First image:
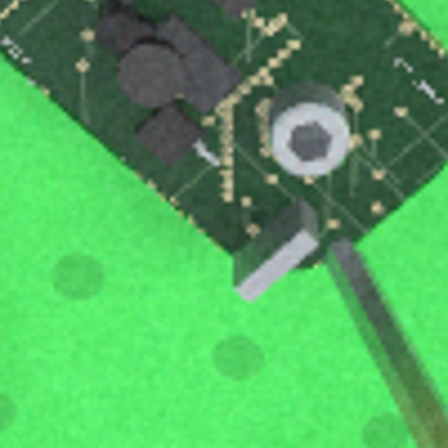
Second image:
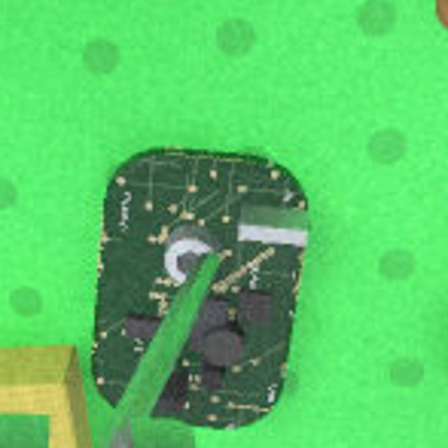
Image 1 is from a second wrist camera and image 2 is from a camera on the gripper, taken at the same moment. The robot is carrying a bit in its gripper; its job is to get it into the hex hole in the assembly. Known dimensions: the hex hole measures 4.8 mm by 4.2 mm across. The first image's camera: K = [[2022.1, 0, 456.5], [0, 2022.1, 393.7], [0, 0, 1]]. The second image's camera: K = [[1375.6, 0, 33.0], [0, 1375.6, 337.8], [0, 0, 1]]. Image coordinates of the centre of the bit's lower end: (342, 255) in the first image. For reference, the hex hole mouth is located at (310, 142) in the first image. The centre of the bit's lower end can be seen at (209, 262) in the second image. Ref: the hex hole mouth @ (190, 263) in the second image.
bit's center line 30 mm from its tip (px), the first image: (420, 403)
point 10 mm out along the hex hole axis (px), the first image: (316, 187)
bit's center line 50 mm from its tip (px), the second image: (124, 429)
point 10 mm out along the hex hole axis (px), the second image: (185, 295)
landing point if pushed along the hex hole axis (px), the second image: (213, 227)
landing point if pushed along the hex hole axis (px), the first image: (334, 202)
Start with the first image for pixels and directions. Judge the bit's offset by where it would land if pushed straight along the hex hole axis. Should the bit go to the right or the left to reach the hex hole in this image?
The left
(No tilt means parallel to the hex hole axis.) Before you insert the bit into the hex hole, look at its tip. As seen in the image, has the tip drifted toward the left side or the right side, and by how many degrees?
The left side, 9 degrees
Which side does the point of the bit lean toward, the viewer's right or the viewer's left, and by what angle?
The viewer's left, 9°
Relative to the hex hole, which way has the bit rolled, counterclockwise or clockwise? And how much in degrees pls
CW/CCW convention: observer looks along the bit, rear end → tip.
Hard to tell from this view: somewhere between 22 degrees clockwise and 8 degrees counterclockwise. I'd look again from closer, or from another side.
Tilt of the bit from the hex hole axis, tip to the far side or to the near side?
far side
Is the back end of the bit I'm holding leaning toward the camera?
Yes.
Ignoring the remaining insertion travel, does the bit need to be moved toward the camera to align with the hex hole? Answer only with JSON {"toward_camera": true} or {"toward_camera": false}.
{"toward_camera": true}
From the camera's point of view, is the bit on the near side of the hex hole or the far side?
The far side.
